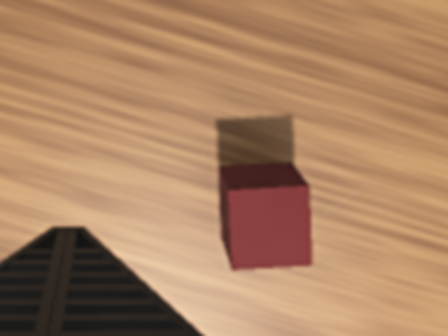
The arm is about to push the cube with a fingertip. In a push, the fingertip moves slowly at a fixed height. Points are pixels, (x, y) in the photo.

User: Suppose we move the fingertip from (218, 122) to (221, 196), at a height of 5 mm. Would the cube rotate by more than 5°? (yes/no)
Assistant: yes
